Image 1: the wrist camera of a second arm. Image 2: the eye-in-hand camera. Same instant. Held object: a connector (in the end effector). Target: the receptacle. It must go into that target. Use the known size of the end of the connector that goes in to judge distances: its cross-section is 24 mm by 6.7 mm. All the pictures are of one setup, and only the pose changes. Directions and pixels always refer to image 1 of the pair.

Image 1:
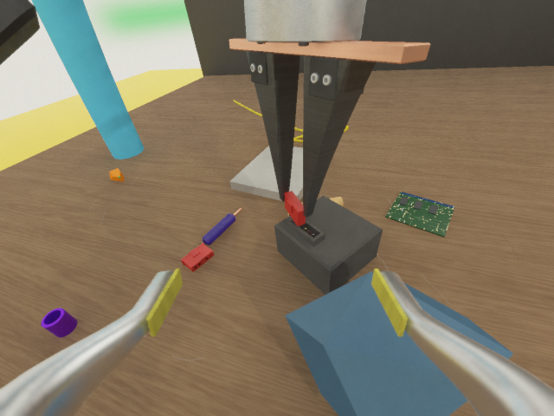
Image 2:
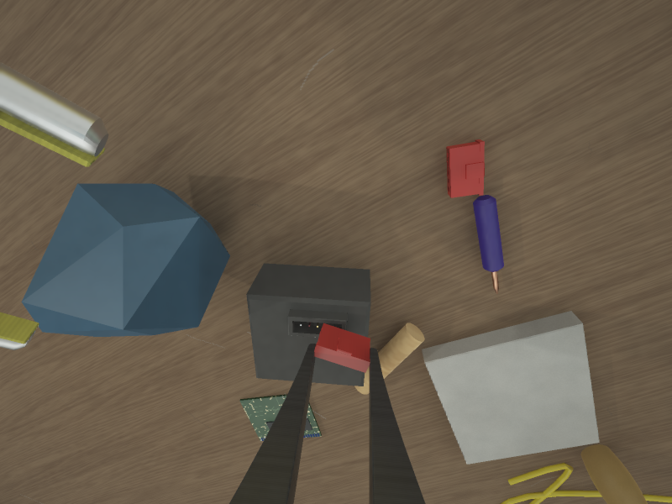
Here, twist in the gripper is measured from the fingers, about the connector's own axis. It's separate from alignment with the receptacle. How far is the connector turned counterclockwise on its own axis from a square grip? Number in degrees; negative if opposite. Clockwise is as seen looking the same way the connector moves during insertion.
-16

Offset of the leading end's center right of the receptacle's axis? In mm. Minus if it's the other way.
-8.4
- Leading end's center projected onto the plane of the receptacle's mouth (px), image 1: [294, 217]

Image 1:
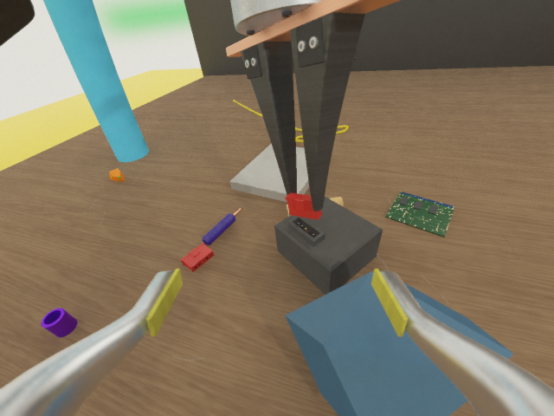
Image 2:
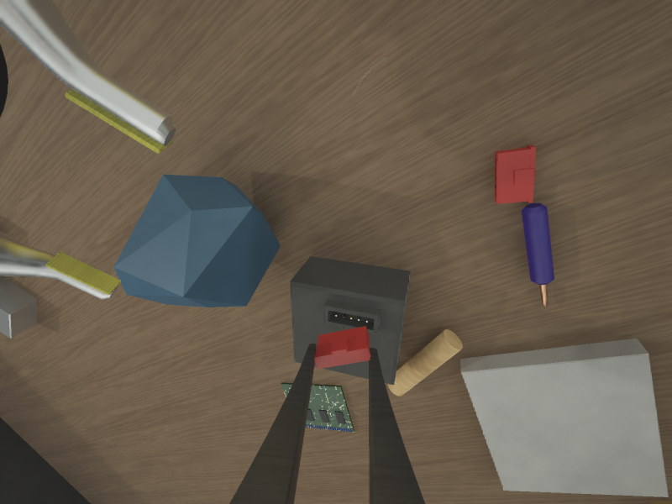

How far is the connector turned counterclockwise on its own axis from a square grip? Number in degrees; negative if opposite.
18

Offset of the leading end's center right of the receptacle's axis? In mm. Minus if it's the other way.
0.1
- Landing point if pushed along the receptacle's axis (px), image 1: [305, 227]

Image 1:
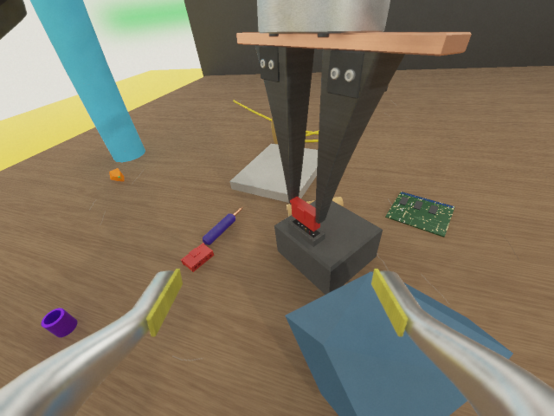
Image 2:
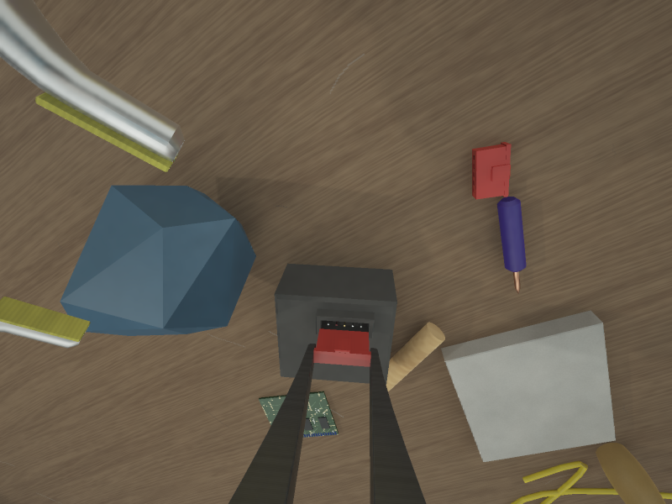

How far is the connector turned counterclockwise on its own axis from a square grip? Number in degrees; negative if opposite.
0

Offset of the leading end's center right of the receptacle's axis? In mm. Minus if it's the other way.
0.0
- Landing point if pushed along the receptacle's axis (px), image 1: [305, 227]

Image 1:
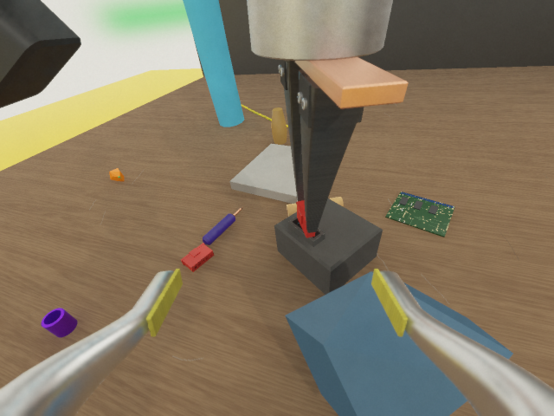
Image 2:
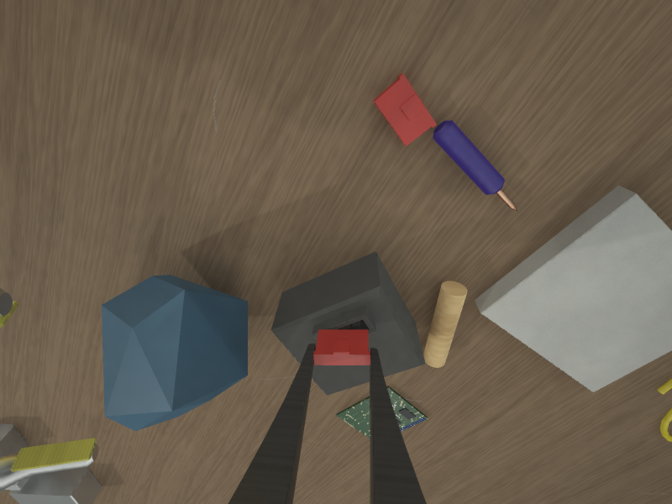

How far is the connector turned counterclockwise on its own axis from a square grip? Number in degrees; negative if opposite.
5

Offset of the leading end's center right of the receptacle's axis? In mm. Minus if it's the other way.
-0.2
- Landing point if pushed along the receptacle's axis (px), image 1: [305, 227]

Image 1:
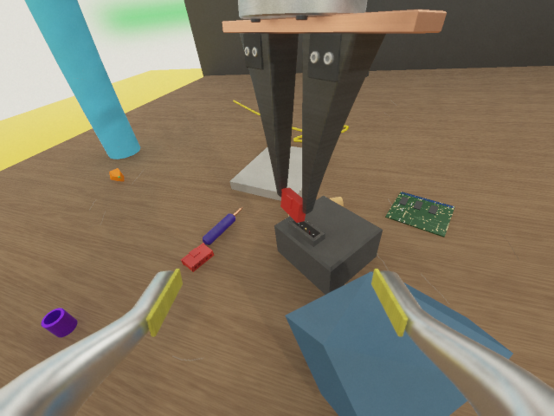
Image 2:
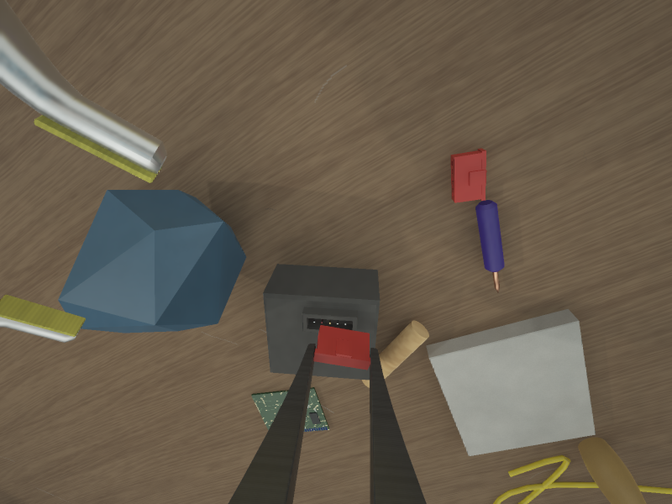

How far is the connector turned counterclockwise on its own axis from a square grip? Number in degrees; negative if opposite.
-10

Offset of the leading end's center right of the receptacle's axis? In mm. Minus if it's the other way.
-10.0
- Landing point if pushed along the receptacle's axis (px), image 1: [292, 225]

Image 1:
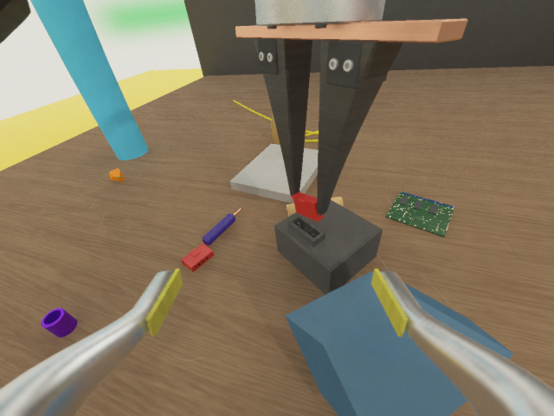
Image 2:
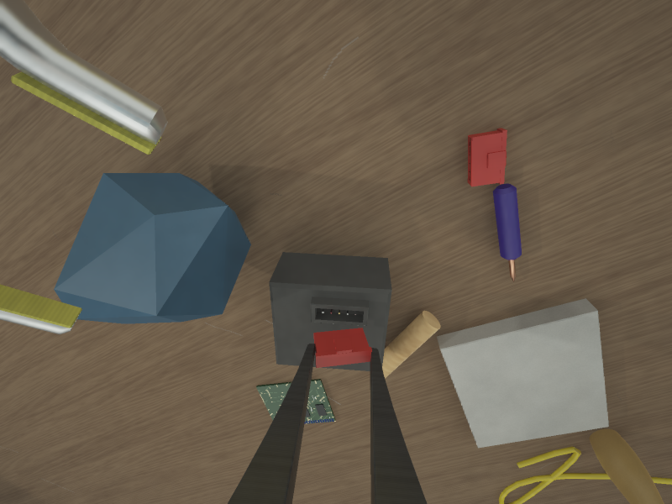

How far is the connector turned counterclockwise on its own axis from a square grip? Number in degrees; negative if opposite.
0

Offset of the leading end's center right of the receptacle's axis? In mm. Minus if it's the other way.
3.2
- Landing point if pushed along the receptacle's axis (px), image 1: [309, 224]
